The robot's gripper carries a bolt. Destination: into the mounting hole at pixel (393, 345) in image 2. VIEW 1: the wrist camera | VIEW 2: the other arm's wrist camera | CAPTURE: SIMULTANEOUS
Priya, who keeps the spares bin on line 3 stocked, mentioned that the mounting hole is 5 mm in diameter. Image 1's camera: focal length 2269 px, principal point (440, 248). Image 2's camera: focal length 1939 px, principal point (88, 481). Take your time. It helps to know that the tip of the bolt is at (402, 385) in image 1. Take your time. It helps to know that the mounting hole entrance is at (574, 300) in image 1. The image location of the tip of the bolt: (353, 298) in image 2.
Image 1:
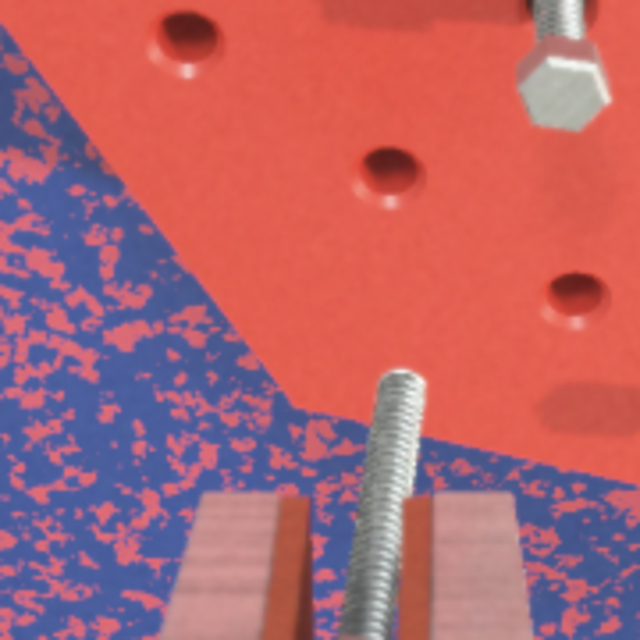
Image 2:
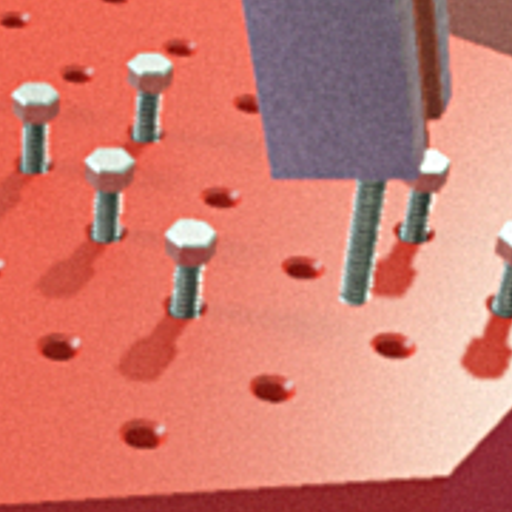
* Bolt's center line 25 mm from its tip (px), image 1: (367, 617)
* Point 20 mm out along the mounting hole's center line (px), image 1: (585, 458)
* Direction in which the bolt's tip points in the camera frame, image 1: [0.09, -0.62, 0.78]
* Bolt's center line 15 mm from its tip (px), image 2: (368, 204)
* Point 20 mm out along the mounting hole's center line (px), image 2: (416, 224)
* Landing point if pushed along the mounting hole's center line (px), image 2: (336, 398)
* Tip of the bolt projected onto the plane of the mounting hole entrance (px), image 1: (405, 258)

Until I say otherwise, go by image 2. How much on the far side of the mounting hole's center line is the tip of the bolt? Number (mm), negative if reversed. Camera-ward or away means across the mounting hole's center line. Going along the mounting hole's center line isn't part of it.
-14.0

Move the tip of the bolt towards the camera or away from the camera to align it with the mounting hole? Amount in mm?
Away, 14.0 mm

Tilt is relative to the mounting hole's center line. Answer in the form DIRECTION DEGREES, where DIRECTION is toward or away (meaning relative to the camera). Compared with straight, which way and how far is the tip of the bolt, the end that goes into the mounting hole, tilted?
away 5

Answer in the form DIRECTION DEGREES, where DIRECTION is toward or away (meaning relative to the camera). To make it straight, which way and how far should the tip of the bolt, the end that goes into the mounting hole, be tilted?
toward 5

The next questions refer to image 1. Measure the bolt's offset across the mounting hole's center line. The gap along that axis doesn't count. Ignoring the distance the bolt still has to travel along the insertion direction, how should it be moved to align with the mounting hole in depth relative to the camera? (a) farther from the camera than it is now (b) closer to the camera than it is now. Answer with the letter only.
a

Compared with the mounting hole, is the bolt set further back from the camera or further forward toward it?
Further forward

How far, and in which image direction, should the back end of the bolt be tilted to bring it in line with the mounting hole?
5° to the right

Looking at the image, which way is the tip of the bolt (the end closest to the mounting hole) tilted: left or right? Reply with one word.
right
